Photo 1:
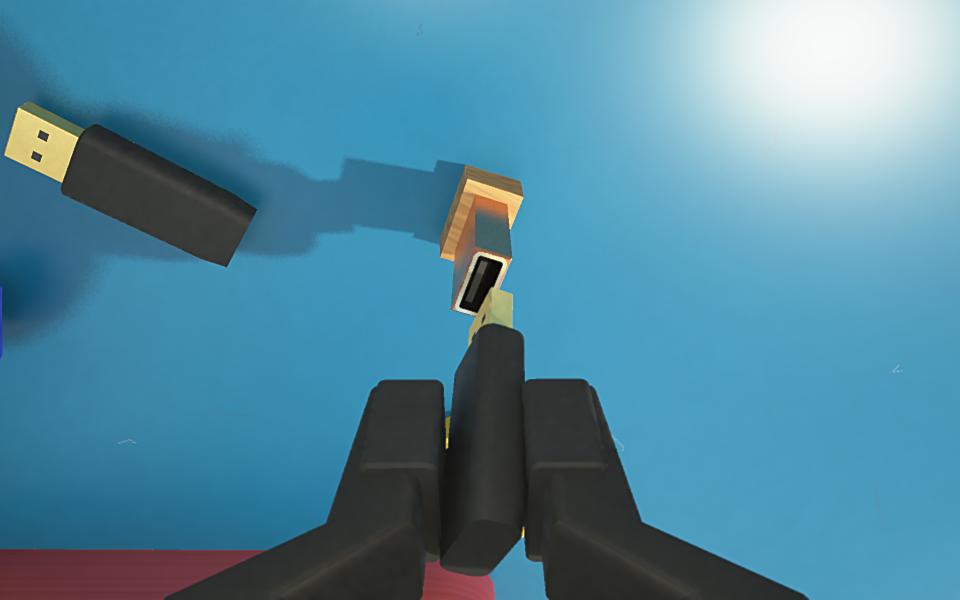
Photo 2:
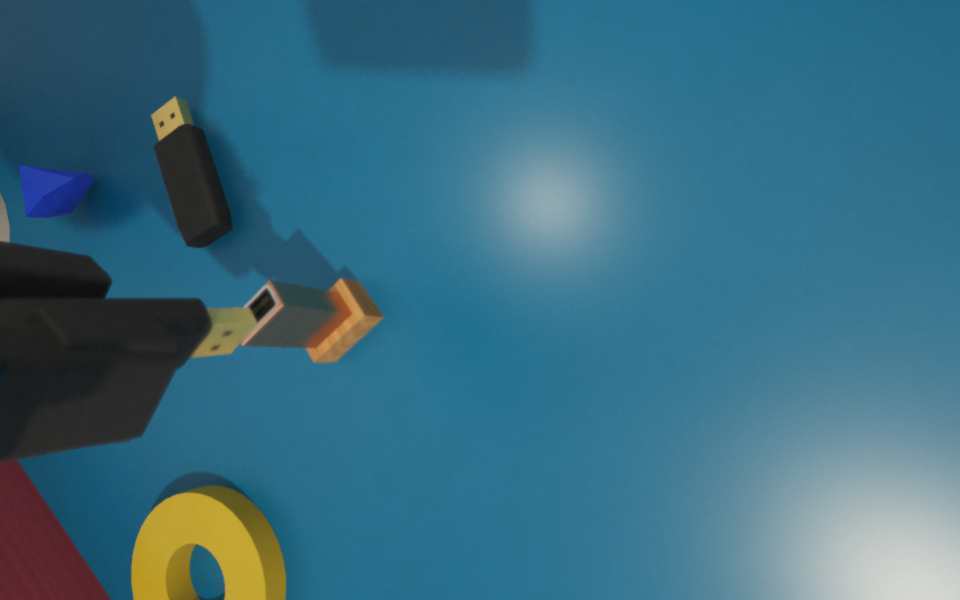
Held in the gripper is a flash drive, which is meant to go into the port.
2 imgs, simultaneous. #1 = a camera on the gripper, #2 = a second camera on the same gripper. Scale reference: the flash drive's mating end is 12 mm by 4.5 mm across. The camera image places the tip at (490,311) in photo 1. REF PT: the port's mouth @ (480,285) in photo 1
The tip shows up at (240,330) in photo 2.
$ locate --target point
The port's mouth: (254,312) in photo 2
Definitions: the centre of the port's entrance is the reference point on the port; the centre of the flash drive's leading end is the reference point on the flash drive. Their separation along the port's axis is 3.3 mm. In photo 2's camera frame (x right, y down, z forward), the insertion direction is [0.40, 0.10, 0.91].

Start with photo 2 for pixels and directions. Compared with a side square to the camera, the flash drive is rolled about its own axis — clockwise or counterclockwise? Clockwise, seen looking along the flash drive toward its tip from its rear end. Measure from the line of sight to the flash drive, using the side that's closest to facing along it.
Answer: counterclockwise
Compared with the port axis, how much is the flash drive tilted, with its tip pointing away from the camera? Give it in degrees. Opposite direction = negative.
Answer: -6
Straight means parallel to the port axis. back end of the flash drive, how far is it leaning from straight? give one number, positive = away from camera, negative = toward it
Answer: +6°
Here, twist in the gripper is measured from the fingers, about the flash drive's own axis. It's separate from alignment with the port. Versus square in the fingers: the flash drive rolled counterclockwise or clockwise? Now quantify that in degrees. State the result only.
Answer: clockwise, 22°
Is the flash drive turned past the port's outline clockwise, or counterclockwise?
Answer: clockwise
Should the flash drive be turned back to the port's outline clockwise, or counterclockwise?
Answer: counterclockwise
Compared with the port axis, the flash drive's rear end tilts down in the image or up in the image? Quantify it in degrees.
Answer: down, 6°
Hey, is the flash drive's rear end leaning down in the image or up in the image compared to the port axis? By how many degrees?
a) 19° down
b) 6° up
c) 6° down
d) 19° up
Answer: c
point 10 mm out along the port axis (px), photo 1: (480,313)
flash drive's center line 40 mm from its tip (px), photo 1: (482,493)
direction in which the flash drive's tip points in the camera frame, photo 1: [0.04, -0.65, 0.76]
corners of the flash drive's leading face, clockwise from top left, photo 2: (249,306), (258,322), (231,354), (223,338)
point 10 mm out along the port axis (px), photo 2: (218,309)
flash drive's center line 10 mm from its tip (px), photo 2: (198,333)
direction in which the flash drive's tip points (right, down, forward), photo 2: [0.50, -0.01, 0.86]
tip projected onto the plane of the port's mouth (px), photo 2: (251,331)
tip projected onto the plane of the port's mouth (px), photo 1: (490,302)
